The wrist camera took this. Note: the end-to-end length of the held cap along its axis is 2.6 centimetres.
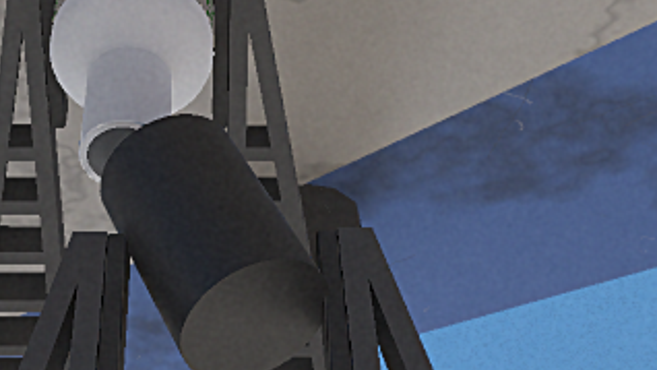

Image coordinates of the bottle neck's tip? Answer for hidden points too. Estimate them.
[124, 156]
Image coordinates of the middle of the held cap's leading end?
[167, 171]
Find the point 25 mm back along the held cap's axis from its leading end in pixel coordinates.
[252, 316]
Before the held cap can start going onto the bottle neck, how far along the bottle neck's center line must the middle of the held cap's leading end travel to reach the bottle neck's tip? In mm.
4 mm
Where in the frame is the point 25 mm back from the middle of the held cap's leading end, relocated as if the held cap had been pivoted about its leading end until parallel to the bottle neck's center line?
[161, 329]
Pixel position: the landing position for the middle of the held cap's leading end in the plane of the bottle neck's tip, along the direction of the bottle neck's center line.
[167, 152]
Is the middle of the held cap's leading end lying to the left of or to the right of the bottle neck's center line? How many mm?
right, 5 mm
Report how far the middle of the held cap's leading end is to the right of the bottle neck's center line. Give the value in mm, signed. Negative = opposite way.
5
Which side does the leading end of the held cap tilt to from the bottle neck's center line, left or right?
left
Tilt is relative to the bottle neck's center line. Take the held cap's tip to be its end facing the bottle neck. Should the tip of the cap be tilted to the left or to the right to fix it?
The tip should be tilted to the right.
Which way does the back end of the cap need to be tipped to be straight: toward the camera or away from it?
The back end needs to be tipped away from the camera.
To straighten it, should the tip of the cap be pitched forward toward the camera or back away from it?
The tip should be pitched forward toward the camera.
